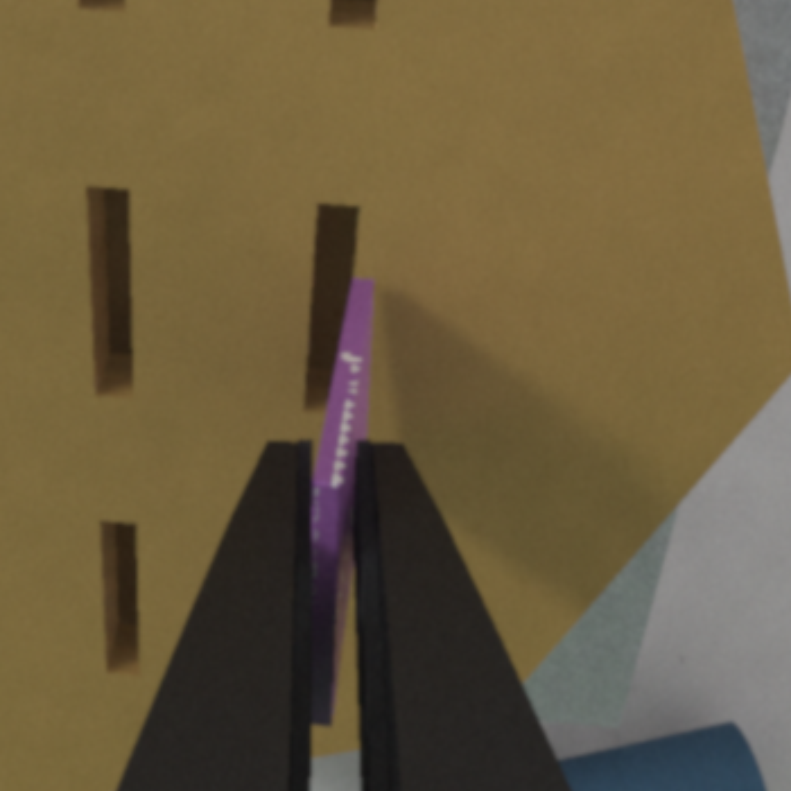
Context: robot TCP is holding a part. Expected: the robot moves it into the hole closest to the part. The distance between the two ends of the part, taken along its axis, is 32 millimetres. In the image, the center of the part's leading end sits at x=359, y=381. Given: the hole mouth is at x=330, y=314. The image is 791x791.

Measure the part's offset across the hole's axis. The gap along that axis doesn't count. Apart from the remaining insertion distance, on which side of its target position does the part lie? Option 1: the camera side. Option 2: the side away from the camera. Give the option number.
2

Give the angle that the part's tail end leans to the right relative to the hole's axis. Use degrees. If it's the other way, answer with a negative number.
-4.4

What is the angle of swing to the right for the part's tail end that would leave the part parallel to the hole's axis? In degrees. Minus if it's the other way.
4.4

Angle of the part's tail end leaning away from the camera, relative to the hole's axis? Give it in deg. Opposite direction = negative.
-5.7

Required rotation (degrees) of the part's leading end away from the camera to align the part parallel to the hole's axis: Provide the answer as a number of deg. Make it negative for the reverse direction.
-5.7

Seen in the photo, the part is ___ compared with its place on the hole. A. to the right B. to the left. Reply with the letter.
A

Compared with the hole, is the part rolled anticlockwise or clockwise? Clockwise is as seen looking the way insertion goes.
anticlockwise

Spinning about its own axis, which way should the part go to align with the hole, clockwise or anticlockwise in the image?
It should go clockwise.

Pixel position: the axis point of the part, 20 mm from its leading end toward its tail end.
x=339, y=508

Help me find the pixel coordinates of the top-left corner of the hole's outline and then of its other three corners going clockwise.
x=316, y=202, x=360, y=206, x=342, y=414, x=303, y=411

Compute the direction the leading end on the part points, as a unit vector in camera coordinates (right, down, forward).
[0.12, -0.36, 0.93]

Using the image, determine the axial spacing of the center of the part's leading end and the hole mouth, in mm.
3 mm

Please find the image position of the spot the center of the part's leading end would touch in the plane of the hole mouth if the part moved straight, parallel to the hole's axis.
x=359, y=364

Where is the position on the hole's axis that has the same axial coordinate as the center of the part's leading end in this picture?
x=329, y=330
